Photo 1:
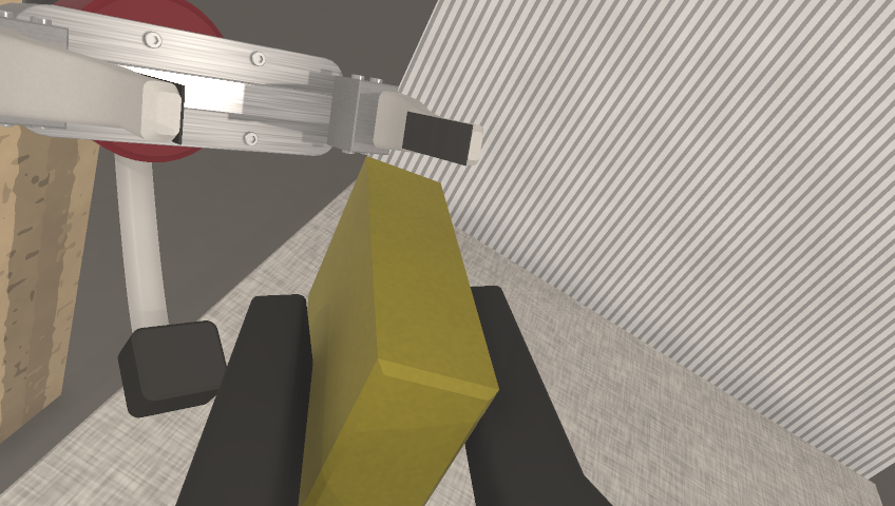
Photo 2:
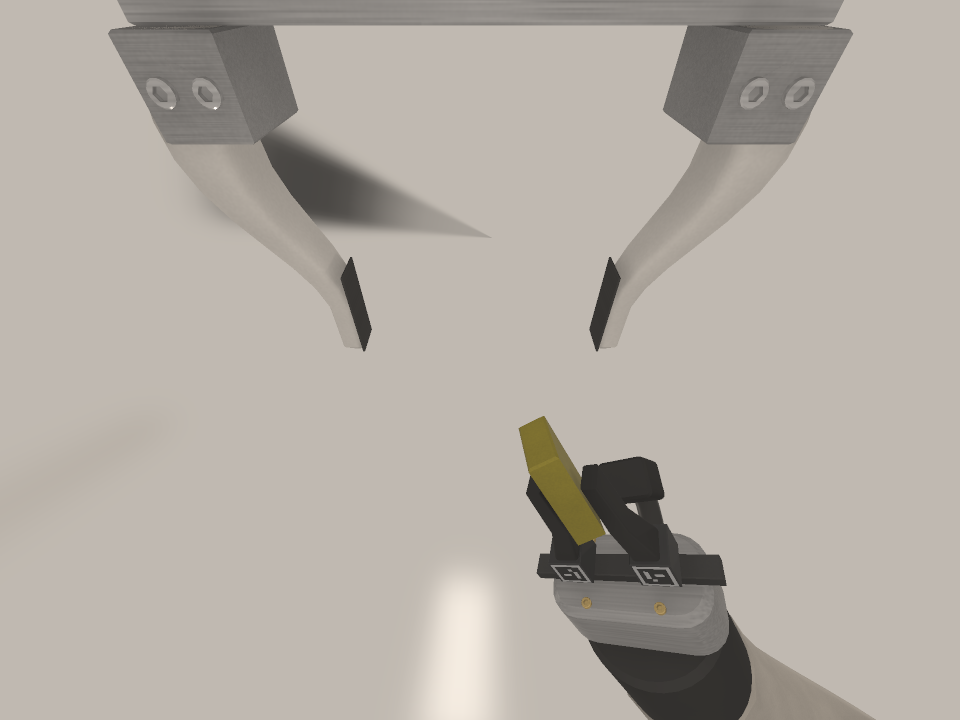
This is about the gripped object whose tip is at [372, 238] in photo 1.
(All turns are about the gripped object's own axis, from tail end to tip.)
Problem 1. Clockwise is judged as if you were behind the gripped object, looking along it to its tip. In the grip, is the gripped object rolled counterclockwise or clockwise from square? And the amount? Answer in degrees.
clockwise, 23°
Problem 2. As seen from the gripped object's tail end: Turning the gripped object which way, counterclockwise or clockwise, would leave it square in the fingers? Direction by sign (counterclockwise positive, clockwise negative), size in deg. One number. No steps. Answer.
23
